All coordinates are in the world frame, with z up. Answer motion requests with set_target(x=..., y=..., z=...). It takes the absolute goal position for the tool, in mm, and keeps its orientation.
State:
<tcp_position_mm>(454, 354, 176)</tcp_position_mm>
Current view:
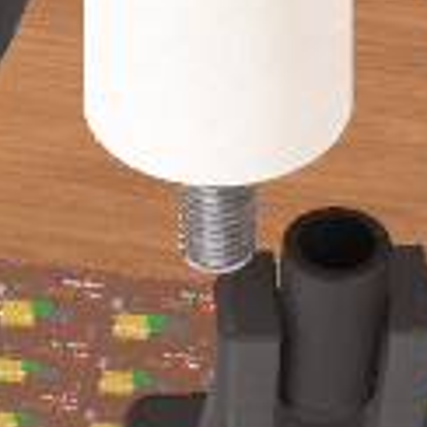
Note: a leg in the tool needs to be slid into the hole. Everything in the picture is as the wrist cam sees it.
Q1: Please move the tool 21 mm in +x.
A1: set_target(x=475, y=354, z=176)
